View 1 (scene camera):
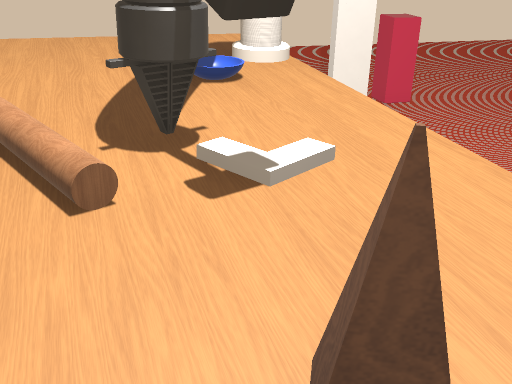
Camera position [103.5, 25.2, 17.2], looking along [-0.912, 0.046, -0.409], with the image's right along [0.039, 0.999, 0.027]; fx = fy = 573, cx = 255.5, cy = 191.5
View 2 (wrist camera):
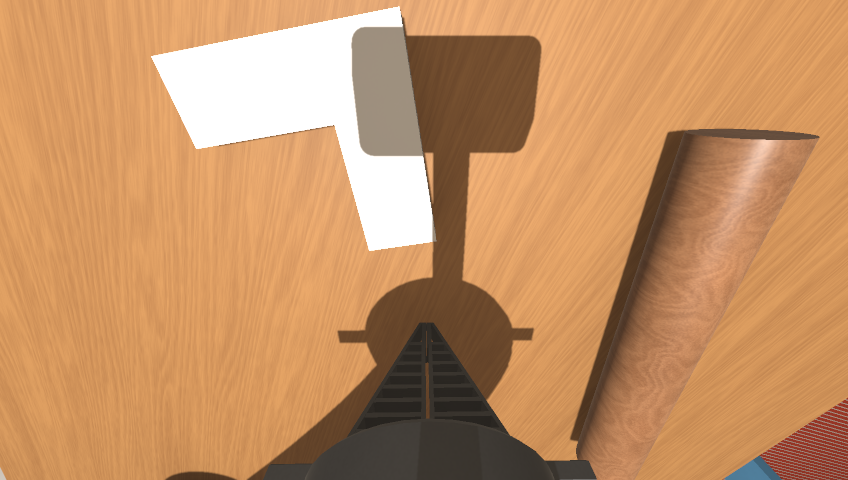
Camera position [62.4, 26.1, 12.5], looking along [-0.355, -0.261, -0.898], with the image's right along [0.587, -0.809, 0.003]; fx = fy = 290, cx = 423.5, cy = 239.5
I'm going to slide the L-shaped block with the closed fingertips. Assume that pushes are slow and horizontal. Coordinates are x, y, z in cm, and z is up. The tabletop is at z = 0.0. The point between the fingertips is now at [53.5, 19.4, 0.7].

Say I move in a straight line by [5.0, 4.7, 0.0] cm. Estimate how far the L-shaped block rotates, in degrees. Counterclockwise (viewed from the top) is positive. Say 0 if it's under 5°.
6
